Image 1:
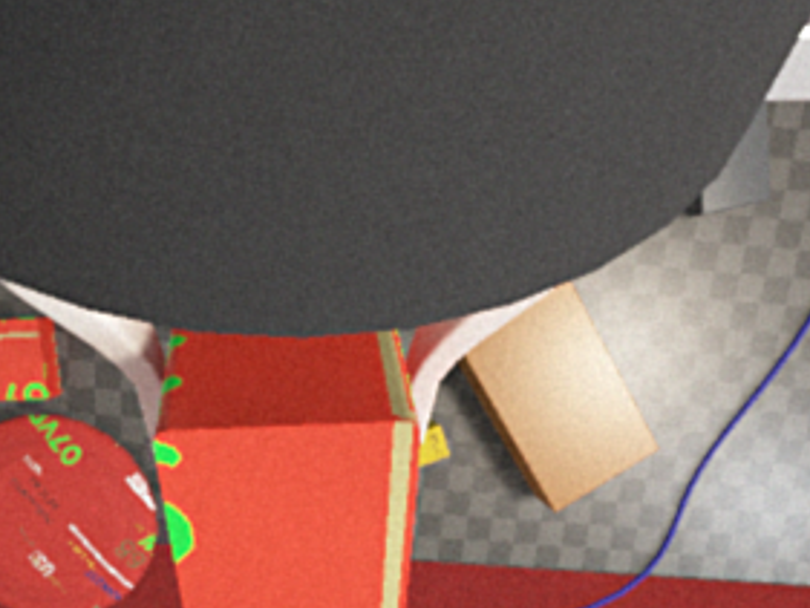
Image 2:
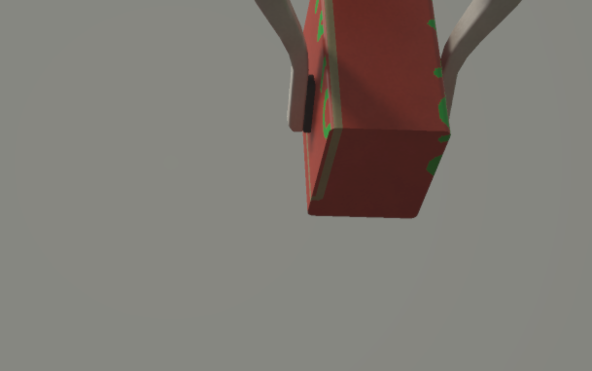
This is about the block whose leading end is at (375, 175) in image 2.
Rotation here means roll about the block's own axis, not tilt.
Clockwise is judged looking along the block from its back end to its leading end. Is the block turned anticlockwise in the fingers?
yes
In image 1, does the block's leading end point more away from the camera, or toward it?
away
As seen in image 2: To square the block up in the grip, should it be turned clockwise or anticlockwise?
anticlockwise
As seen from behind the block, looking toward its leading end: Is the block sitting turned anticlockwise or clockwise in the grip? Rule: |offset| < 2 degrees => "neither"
neither
